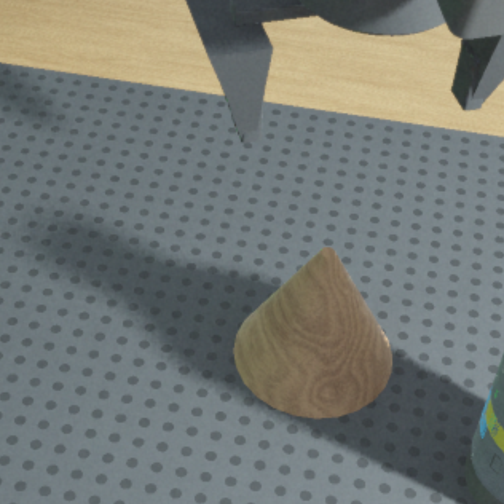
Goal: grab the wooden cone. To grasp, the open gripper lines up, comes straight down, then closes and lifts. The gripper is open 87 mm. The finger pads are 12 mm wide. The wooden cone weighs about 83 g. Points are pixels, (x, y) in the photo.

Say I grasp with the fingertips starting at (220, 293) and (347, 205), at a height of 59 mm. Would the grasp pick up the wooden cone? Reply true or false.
false
